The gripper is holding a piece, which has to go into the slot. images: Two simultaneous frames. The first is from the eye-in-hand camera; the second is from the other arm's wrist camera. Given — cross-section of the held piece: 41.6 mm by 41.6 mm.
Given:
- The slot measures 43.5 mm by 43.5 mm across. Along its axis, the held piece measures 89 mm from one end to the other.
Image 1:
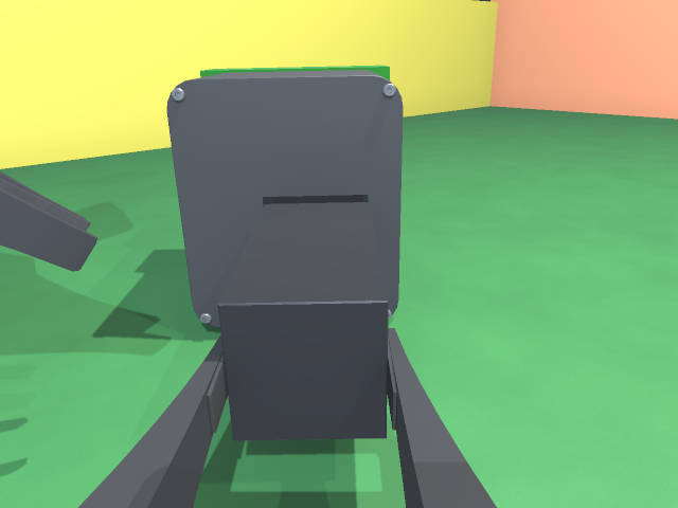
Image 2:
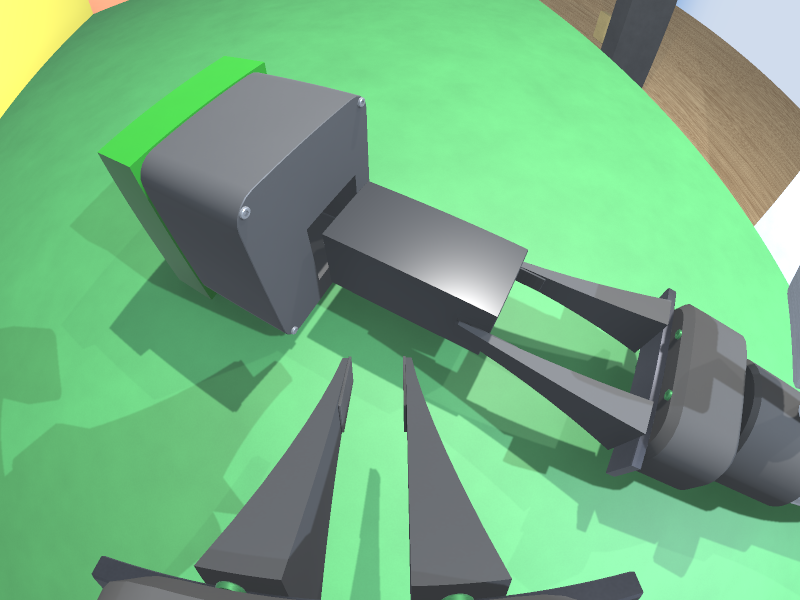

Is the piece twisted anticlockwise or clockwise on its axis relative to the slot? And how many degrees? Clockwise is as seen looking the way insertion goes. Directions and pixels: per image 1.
0 deg
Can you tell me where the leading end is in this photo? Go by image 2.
(348, 232)
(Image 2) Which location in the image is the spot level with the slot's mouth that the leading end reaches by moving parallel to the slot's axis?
(337, 227)
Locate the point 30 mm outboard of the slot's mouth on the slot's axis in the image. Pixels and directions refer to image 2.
(384, 249)
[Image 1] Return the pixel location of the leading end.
(318, 251)
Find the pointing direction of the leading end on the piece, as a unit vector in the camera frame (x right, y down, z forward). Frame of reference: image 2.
[-0.88, -0.43, 0.22]
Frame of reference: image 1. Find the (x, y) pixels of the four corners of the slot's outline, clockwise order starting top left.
(262, 196), (368, 194), (368, 290), (269, 292)
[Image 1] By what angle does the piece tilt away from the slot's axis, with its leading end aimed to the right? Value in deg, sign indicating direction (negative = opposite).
1
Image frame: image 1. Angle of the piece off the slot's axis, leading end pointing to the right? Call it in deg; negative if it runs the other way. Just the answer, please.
1
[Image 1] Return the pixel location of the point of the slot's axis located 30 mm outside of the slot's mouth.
(314, 272)
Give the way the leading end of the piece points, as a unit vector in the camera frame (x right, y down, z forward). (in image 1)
[0.00, -0.36, 0.93]
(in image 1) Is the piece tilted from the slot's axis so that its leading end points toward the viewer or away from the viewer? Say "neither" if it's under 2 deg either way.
neither
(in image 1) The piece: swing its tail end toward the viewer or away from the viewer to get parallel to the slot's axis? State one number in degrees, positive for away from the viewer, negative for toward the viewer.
0
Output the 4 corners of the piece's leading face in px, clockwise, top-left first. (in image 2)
(367, 180), (369, 231), (331, 281), (321, 233)
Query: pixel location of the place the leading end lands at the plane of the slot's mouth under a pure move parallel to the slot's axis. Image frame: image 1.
(319, 245)
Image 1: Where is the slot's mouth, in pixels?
(317, 245)
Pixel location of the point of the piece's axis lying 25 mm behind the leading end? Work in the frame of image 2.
(389, 250)
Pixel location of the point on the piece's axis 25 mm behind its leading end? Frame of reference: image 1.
(316, 275)
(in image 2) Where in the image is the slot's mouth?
(336, 228)
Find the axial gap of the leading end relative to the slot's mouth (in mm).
7.2 mm
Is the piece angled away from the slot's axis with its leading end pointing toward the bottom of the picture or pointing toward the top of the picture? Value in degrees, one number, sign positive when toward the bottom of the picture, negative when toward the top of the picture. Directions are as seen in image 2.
-1
